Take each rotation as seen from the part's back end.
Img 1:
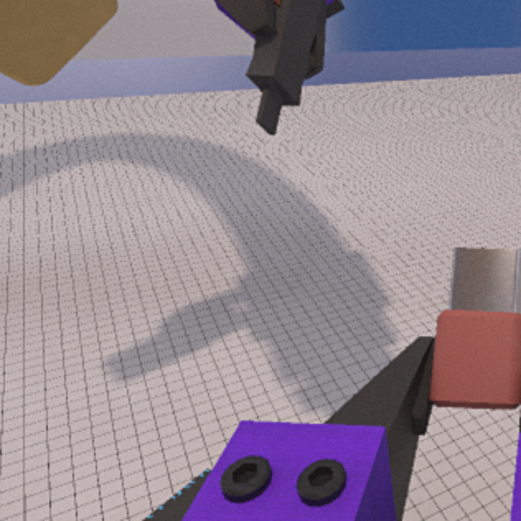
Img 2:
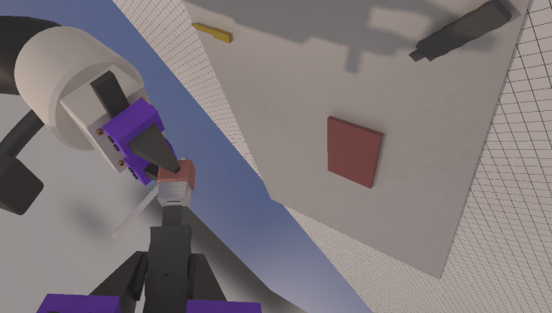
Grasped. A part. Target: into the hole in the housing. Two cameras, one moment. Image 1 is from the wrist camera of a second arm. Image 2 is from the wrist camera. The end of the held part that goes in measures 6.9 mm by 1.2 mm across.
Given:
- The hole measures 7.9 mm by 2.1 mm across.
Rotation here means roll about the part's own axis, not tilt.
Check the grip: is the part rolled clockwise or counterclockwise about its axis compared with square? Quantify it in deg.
Counterclockwise, 8 degrees

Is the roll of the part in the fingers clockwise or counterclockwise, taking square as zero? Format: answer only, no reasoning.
Counterclockwise
